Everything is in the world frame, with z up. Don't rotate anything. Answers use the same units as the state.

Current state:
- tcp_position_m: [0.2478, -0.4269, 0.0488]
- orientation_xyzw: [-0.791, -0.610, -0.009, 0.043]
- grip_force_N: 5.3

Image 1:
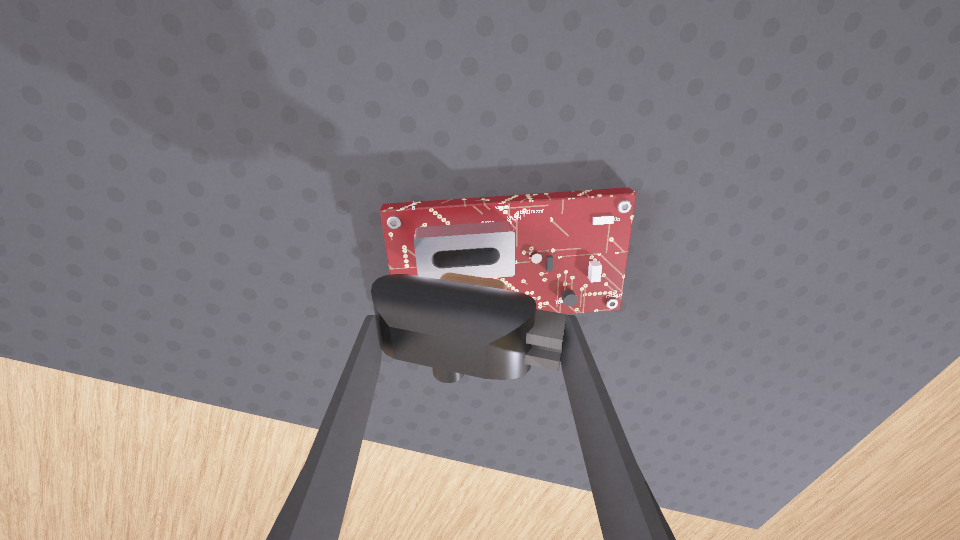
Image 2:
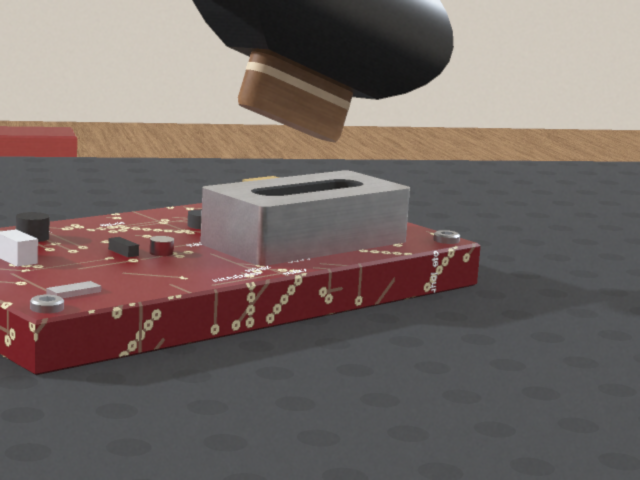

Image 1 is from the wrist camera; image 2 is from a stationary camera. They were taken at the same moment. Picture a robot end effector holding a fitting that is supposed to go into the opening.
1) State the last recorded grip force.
5.3 N
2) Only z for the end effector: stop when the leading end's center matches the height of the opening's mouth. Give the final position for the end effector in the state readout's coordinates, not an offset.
[0.2478, -0.4269, 0.0355]
